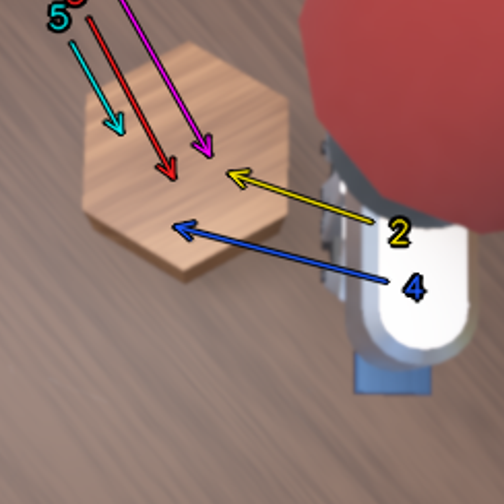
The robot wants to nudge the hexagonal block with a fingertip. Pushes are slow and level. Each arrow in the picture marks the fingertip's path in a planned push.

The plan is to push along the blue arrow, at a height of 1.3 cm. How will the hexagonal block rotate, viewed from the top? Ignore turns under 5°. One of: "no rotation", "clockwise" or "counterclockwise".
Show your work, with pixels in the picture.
The push goes from [386, 281] to [176, 226].
In the picture, it goes mostly left.
The center of mass is at [186, 167].
The push's line passes below the center of mass.
Pushing left, below the center of mass, turns it clockwise.
Answer: clockwise
